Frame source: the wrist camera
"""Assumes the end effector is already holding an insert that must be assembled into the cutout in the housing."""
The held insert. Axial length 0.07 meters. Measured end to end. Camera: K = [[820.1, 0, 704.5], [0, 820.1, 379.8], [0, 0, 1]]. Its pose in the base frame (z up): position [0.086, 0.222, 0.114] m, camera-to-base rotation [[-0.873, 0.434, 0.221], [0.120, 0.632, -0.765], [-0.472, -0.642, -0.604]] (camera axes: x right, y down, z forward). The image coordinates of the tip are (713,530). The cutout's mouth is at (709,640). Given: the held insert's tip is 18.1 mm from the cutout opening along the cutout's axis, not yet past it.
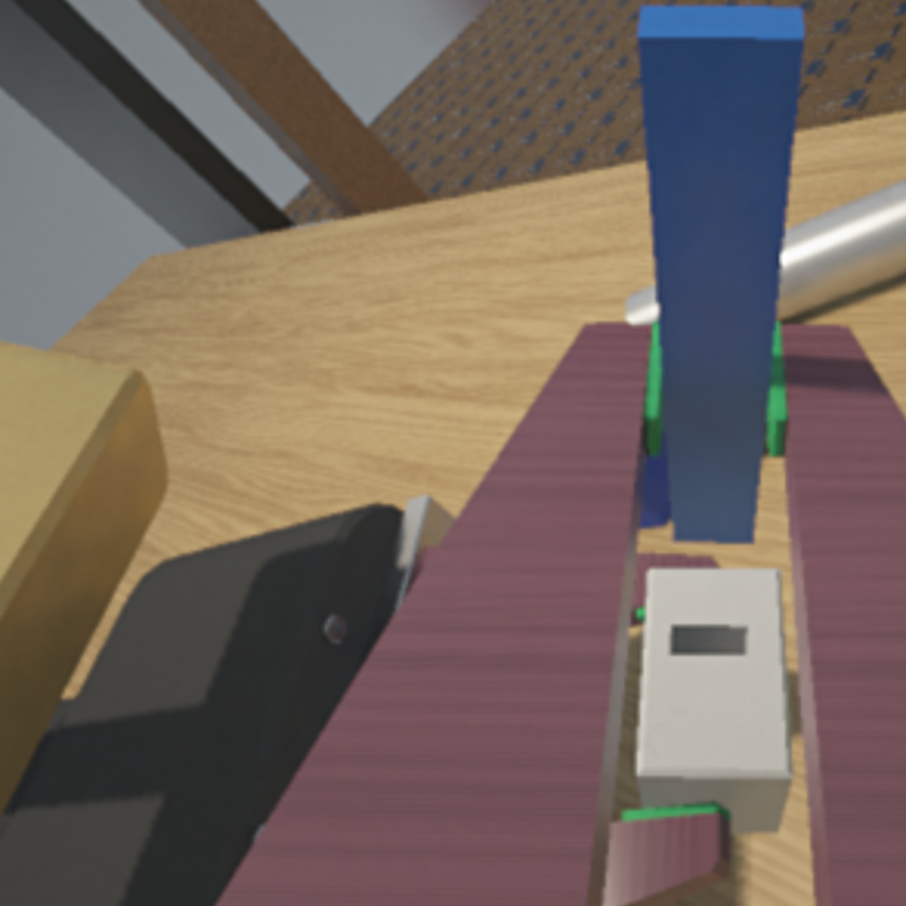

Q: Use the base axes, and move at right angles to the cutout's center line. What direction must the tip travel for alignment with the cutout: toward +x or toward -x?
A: +x

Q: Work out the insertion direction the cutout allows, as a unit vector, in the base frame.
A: [0.45, -0.15, -0.88]

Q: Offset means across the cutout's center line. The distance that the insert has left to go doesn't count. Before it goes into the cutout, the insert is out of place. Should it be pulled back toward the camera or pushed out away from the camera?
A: Pulled back

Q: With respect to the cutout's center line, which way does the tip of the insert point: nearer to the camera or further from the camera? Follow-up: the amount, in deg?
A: 4° further

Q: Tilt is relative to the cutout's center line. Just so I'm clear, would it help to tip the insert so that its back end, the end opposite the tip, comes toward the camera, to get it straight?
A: No

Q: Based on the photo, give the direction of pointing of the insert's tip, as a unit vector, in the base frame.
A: [0.44, -0.22, -0.87]

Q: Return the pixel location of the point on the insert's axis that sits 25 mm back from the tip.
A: (715,422)

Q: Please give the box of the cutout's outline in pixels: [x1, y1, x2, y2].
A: [669, 624, 749, 655]

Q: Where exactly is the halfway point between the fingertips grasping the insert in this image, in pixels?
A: (716,340)

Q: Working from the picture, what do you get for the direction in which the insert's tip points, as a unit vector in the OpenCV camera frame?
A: [0.00, 0.61, 0.79]

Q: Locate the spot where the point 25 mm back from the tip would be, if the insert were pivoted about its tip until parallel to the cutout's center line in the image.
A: (715,409)

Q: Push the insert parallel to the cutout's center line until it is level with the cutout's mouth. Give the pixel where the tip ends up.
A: (712,594)
